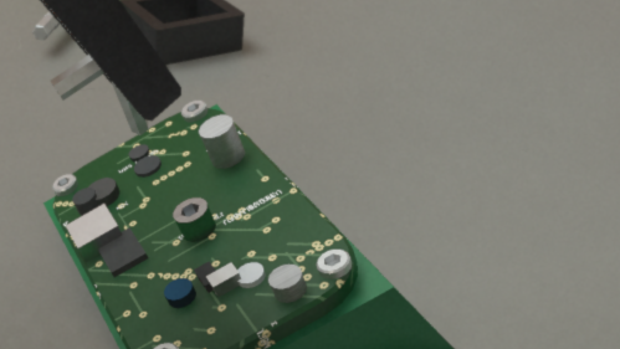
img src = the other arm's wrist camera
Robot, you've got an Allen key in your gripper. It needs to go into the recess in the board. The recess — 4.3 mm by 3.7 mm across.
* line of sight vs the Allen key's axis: 24.0 degrees
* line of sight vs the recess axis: 53.4 degrees
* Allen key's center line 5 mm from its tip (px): (136, 116)
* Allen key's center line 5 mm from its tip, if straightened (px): (130, 105)
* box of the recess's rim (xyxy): [181, 203, 199, 216]
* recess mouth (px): (190, 210)
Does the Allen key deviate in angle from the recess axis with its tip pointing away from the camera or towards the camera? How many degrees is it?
34.9 degrees away
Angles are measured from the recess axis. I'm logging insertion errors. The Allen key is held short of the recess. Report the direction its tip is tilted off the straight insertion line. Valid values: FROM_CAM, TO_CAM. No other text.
FROM_CAM
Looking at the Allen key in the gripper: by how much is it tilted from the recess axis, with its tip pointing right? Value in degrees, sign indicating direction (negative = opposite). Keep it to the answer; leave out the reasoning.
-1.9
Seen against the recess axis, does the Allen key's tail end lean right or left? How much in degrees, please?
1.9 degrees right
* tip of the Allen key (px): (140, 126)
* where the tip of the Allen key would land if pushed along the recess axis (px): (182, 216)
